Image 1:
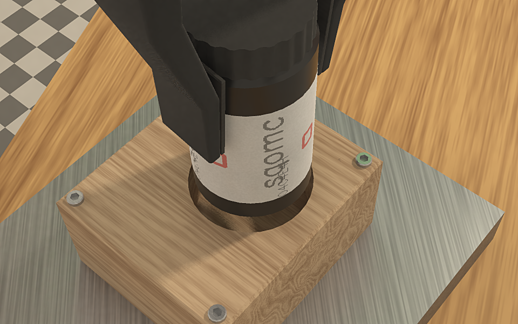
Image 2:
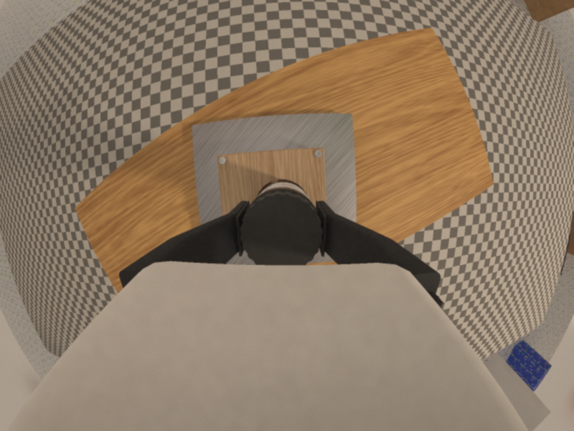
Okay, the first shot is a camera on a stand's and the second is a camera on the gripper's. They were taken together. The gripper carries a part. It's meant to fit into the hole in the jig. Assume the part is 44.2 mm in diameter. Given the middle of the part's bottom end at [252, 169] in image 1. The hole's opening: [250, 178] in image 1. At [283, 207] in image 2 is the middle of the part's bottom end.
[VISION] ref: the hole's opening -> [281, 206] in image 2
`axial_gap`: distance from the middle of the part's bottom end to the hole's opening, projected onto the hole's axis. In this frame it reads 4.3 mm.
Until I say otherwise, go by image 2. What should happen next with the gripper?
It's lined up and straight, so guide it straight in.
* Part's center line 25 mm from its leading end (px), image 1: [250, 128]
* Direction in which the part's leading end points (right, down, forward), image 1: [0.02, 0.59, 0.80]
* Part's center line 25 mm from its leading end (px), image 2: [282, 212]
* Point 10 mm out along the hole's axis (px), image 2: [281, 208]
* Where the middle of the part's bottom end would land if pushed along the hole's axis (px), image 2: [283, 206]
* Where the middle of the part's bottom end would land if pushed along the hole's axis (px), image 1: [252, 176]
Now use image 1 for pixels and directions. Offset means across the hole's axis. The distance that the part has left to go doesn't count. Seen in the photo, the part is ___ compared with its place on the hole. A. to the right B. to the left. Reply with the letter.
A
